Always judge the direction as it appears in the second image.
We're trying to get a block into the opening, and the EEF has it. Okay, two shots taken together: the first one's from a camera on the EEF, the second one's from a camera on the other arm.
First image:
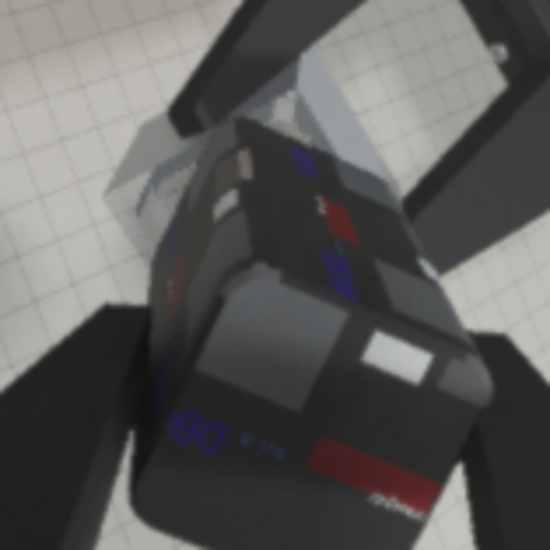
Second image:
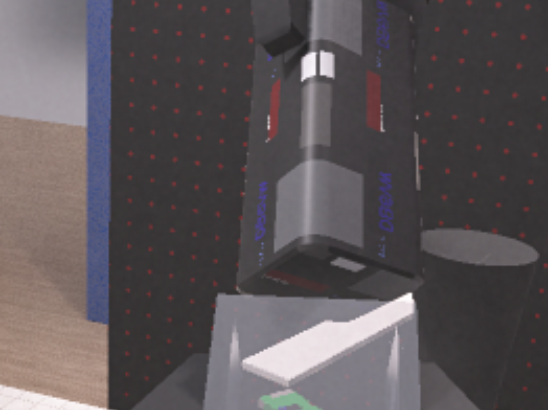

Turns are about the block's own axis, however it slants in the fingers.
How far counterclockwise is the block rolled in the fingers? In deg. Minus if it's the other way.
22

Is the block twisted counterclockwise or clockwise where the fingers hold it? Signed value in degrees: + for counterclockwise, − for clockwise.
22

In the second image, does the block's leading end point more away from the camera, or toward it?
Toward
